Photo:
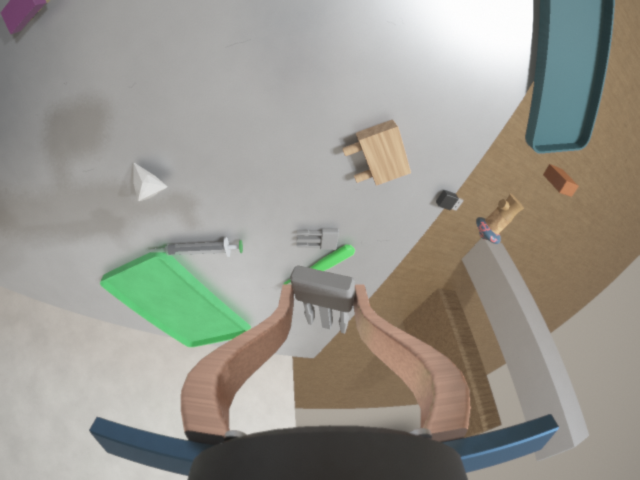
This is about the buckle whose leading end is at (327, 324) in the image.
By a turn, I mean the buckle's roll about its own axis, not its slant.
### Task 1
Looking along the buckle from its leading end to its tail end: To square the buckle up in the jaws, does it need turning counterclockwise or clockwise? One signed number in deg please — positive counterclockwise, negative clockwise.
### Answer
-18

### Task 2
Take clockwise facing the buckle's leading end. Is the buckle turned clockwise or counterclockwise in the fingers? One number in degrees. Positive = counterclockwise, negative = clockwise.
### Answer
18

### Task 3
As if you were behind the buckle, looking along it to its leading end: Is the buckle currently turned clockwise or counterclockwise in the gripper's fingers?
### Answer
clockwise

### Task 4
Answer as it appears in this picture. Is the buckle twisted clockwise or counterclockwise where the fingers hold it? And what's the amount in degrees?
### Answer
18 degrees clockwise
